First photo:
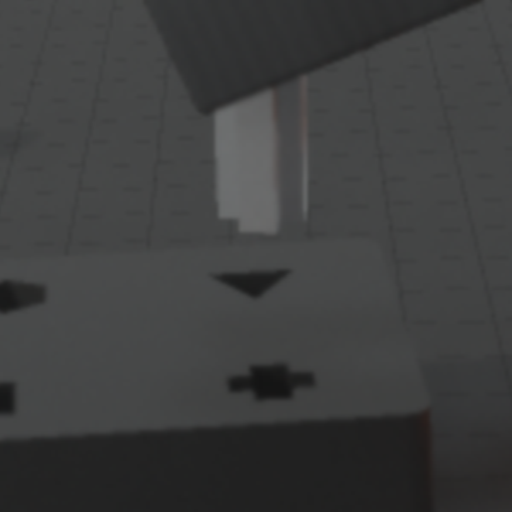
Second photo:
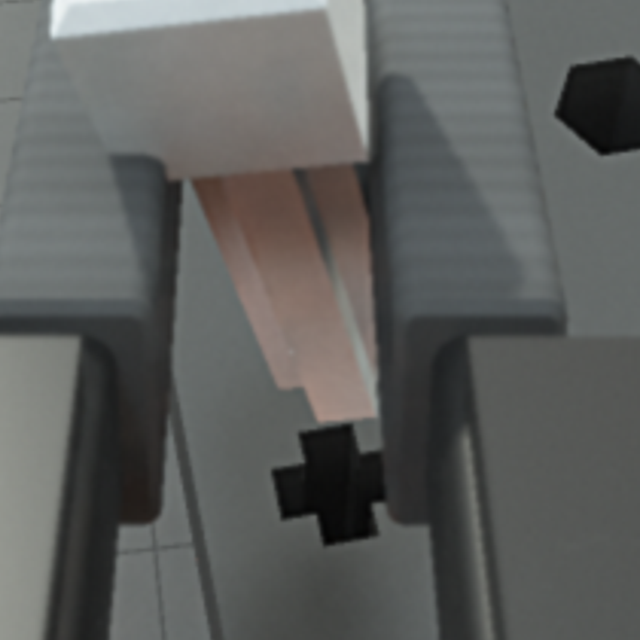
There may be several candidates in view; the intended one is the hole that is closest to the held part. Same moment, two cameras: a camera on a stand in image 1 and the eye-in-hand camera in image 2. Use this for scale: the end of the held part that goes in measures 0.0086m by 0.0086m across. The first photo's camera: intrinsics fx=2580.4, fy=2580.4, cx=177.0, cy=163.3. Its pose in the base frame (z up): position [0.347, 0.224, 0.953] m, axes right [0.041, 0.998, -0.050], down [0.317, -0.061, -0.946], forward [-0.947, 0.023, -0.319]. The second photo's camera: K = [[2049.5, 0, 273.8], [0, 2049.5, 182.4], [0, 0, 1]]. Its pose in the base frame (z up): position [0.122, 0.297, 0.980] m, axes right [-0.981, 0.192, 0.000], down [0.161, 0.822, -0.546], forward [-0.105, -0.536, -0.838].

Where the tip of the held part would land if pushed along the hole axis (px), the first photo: (270, 381)
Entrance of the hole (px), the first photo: (271, 381)
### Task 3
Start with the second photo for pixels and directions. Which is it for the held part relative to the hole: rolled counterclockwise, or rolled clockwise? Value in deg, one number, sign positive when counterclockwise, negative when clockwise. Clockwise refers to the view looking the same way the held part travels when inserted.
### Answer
-11
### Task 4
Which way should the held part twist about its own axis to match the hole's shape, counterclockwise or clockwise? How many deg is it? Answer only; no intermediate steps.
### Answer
11° counterclockwise
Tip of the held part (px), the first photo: (263, 210)
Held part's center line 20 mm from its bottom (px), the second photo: (290, 198)
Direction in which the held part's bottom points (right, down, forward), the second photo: [0.18, 0.51, 0.84]
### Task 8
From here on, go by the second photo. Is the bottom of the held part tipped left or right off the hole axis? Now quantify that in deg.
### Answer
10° right
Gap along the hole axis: 19 mm
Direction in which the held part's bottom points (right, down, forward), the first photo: [0.04, 0.87, 0.49]
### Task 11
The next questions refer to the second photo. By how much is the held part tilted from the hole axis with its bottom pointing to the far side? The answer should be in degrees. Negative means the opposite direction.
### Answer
3
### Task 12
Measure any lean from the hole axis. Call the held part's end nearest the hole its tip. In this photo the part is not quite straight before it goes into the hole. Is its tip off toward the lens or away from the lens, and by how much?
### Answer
Away from the lens, 3°
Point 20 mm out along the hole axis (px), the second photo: (346, 347)
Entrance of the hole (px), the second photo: (338, 483)
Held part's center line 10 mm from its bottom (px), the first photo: (260, 122)
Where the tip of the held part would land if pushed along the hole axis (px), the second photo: (337, 482)
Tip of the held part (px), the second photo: (345, 357)
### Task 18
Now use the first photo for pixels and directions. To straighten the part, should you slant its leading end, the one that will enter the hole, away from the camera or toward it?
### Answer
toward
